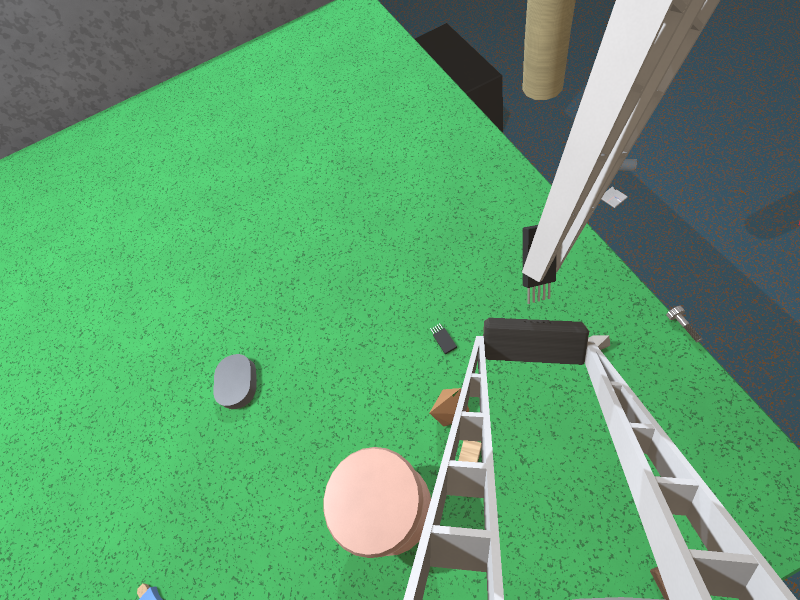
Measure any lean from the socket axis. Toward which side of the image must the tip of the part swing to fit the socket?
Left
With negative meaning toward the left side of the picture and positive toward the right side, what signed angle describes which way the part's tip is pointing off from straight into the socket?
+5°
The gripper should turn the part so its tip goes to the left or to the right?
So the tip goes to the left.
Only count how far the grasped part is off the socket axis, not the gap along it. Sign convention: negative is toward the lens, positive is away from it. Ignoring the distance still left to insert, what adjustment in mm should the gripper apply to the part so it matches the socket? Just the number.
-3.7
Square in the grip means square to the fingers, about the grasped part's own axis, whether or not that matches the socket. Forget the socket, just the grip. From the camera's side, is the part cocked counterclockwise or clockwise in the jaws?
clockwise
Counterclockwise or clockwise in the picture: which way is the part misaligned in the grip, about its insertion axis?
clockwise
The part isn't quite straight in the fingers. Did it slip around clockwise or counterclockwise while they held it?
It slipped around clockwise, 29 degrees.
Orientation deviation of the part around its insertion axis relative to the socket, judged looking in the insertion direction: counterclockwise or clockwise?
counterclockwise
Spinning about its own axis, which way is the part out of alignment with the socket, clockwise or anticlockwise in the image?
It's out anticlockwise.
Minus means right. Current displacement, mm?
0.8 mm
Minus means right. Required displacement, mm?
-0.8 mm
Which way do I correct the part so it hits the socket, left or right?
right
